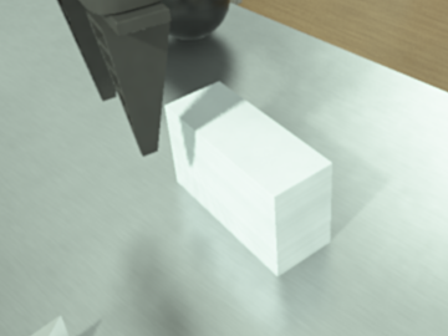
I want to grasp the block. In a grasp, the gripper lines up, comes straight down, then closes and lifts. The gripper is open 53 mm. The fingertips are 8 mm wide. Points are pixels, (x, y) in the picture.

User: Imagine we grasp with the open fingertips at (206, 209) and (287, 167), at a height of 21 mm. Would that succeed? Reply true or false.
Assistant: true
